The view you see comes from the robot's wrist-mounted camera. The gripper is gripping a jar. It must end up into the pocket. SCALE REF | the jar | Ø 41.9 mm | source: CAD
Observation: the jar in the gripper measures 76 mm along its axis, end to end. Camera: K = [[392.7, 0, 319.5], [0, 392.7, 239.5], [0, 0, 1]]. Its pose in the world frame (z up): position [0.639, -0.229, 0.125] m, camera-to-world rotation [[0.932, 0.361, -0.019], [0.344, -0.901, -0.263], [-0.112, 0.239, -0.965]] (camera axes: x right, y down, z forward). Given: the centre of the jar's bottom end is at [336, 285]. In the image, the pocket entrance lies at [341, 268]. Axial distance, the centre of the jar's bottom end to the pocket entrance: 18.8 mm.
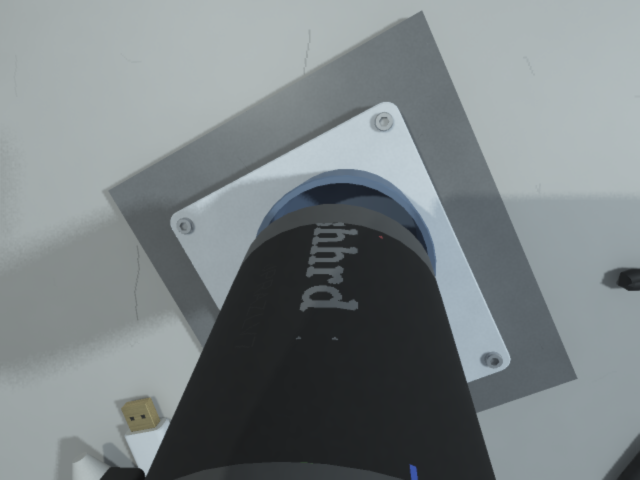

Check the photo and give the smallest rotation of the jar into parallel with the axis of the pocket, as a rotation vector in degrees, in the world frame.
[-15, -7, 0]

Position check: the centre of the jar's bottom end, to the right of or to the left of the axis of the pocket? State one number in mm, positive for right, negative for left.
0

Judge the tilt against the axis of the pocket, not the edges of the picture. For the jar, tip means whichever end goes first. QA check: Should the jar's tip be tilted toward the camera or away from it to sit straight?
The tip should be tilted 16.1° away from the camera.

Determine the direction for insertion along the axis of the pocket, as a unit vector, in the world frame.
[0.00, 0.00, -1.00]

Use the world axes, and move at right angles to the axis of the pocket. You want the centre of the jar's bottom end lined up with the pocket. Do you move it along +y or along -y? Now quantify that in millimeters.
-y, 2 mm

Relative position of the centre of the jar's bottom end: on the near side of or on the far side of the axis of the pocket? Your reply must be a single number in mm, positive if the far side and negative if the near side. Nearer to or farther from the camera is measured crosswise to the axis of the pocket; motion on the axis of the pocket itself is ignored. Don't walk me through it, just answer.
-2

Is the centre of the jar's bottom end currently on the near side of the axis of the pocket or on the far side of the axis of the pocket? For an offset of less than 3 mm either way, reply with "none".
none

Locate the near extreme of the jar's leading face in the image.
[353, 210]

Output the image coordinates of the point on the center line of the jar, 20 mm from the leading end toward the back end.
[331, 354]

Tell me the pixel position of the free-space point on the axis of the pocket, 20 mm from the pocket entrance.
[336, 296]

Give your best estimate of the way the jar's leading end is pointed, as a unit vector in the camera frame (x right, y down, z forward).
[0.08, -0.51, 0.86]

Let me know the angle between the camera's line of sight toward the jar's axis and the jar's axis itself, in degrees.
37.2°

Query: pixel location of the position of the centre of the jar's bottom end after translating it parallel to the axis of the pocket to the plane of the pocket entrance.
[341, 261]

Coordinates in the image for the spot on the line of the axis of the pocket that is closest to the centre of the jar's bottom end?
[336, 294]
